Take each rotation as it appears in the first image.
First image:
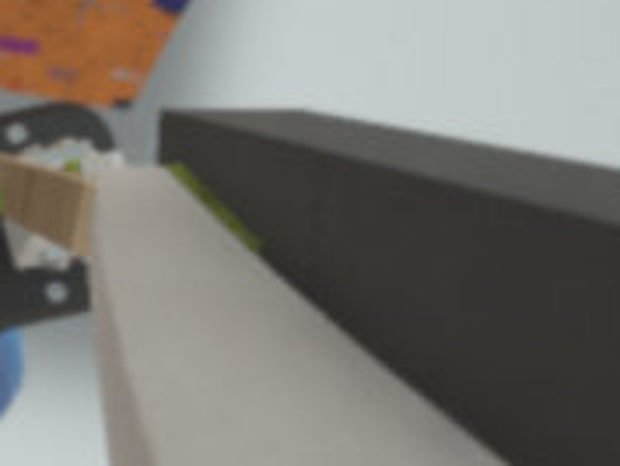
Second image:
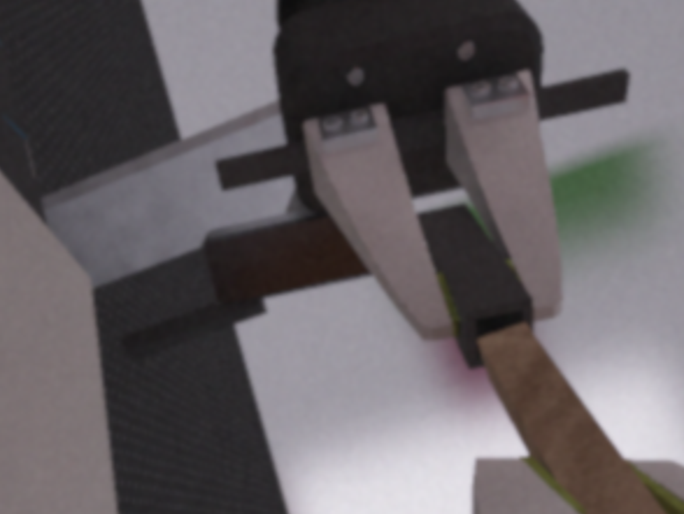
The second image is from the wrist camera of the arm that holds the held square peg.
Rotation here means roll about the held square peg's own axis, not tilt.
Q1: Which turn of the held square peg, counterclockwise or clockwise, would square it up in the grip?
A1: counterclockwise
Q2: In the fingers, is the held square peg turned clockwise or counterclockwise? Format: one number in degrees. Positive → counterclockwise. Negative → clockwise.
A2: -23
